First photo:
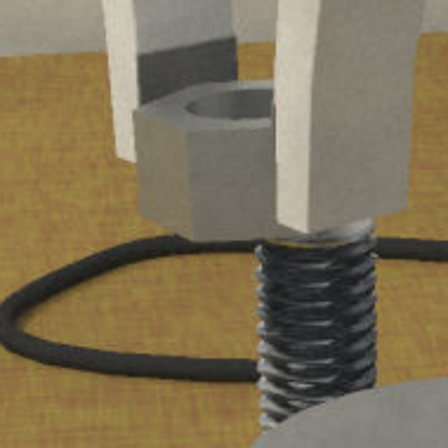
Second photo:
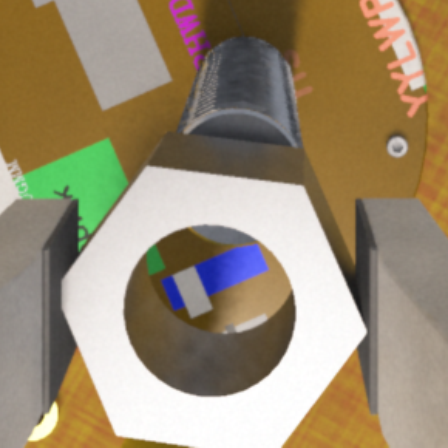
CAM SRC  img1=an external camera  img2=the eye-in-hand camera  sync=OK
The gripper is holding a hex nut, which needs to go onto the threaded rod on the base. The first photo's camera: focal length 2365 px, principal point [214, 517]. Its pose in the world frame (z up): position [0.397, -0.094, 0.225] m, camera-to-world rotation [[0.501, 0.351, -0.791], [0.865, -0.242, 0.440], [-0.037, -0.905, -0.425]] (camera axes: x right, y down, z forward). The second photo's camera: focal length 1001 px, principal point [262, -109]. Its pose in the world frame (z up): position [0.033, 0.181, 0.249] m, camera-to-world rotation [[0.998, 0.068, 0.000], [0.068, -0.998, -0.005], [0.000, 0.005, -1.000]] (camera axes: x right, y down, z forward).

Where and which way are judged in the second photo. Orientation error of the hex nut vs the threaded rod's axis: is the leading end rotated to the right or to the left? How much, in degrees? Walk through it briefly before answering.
Leading end at [222, 257]
20 mm back along its center line: [209, 310]
If it were straight, that would be at [216, 309]
The difference has a component of 6.8 px to the left
At about 7.08 px/mm, that's 6.8 / 7.08 = 1.0 mm
Its rear end leans asin(1.0 / 20) = 3° that way, so its leading end points to the right
=> 3° right

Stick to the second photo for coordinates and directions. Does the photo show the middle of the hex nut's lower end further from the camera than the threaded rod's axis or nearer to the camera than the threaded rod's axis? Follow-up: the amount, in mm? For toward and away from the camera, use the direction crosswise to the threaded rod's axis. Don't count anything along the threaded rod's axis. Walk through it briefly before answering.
The second photo: leading end at [222, 257], threaded rod at [235, 178]
The first photo: leading end at [258, 211], threaded rod at [314, 221]
Let g be the gap along the axis, d the offset away from the second photo's camera, and s the offset to the right in the second photo
s ≈ -0.8 mm
In the second photo it looks 12.3 mm out along the axis: 0.28 g + 0.96 d + 0.01 s = 12.3
In the first photo it looks 2.1 mm out along the axis: 0.95 g - 0.15 d - 0.27 s = 2.1
Solving: g = 3.8 mm, d = 11.7 mm
=> 11.7 mm further

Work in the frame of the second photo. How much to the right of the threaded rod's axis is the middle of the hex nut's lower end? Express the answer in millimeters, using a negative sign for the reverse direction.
-0.8
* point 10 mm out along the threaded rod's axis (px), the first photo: [313, 170]
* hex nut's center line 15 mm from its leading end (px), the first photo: [253, 132]
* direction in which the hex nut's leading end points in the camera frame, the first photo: [0.06, 0.92, 0.39]
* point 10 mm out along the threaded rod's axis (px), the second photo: [233, 197]
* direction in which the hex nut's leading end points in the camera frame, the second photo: [0.05, -0.01, 1.00]
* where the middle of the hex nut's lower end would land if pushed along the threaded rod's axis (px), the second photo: [223, 248]
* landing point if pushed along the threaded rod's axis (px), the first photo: [258, 231]
